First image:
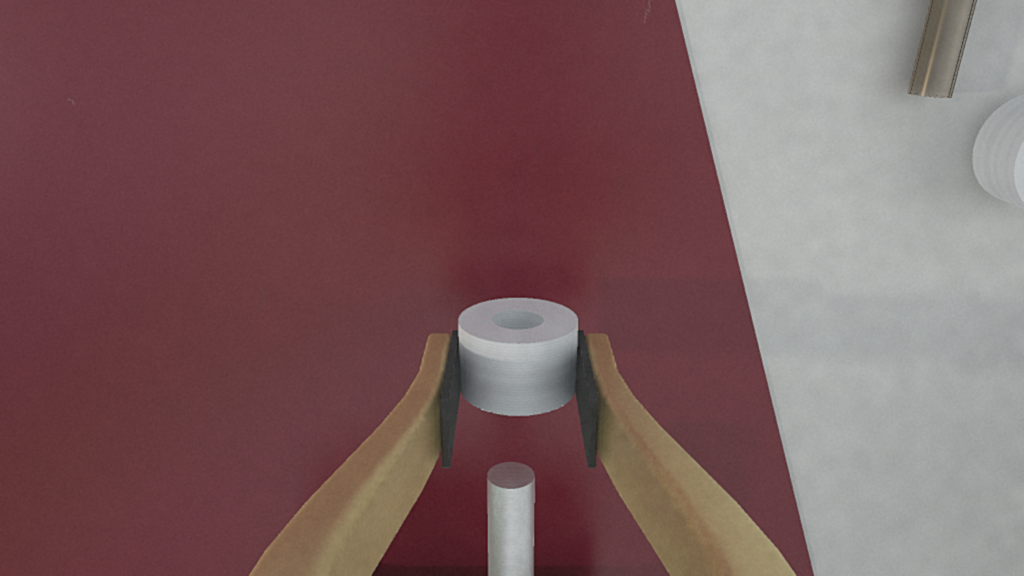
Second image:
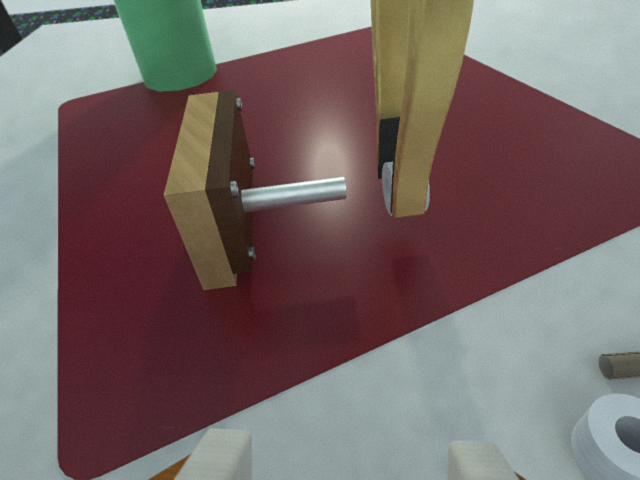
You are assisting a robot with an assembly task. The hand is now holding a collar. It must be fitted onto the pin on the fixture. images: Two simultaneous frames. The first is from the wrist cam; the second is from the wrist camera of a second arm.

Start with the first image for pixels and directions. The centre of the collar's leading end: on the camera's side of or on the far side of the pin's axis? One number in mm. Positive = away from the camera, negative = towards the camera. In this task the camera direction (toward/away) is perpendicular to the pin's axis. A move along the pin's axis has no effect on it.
3

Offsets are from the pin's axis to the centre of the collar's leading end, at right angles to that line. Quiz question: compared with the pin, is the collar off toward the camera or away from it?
Away from it

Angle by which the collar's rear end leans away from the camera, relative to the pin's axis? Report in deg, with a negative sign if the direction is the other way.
0
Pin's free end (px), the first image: (510, 475)
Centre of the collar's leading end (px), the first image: (517, 387)
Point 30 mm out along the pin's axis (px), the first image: (510, 346)
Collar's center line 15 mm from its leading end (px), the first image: (518, 320)
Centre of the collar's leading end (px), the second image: (387, 189)
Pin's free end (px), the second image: (344, 187)
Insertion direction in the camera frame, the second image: [-0.99, 0.13, -0.03]
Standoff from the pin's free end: 19 mm
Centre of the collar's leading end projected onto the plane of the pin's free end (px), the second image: (345, 195)
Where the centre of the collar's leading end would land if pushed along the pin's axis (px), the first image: (517, 467)

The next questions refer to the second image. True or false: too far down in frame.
True

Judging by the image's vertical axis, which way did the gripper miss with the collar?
Down
